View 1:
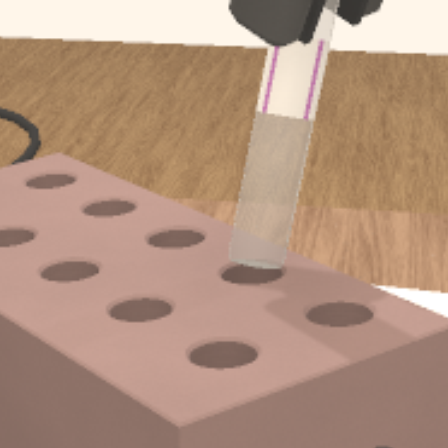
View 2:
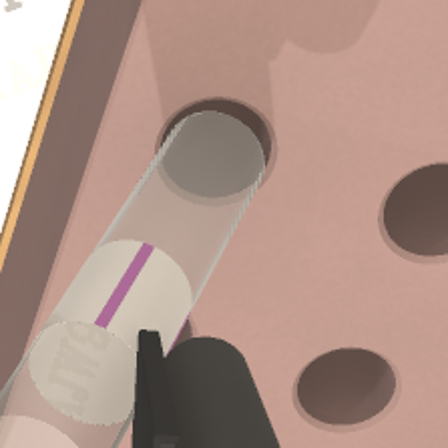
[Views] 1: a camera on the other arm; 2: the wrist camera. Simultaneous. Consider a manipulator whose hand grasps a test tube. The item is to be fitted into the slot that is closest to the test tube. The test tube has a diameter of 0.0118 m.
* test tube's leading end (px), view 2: (217, 154)
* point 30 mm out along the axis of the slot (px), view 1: (251, 127)
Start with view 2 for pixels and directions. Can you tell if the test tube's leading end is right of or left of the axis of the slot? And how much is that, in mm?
right, 0.1 mm
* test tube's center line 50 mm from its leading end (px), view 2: (67, 406)
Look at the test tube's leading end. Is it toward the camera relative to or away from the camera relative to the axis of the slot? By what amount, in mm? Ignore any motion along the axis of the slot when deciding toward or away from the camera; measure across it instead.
toward, 0.8 mm
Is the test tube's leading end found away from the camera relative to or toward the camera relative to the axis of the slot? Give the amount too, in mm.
toward, 0.8 mm
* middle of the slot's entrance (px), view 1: (251, 271)
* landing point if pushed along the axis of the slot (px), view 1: (254, 272)
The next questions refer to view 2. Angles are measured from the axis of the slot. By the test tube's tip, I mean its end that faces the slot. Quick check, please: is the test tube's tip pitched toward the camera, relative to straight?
No
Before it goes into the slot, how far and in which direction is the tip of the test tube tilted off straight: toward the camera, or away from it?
4° away from the camera
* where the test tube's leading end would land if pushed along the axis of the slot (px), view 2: (216, 146)
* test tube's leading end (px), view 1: (254, 263)
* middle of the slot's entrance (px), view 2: (215, 152)
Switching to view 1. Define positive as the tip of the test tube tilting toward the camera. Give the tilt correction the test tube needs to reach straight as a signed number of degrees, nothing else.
-15
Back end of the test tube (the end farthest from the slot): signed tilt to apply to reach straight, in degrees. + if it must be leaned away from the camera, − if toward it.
-15°
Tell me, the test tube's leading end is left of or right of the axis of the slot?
right
